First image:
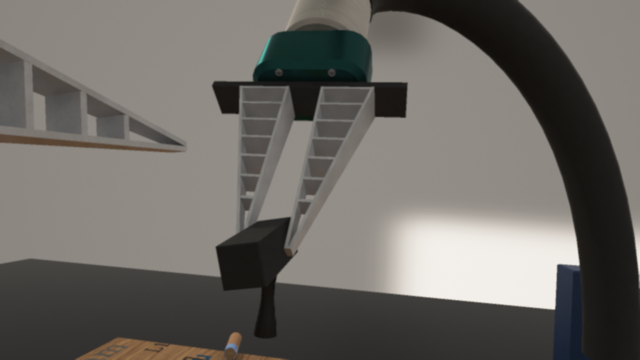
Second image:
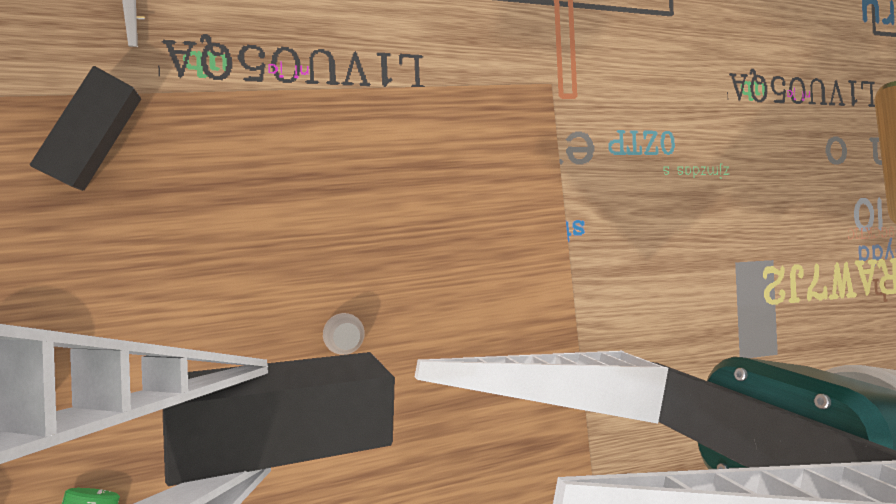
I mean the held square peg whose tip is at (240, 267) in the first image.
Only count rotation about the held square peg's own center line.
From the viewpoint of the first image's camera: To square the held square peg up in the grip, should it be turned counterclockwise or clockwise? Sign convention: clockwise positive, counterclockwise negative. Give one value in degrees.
+11
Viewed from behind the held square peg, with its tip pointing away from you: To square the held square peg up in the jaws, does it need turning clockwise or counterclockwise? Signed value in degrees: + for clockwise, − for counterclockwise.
-11
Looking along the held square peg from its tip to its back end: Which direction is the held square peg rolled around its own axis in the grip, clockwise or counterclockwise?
counterclockwise
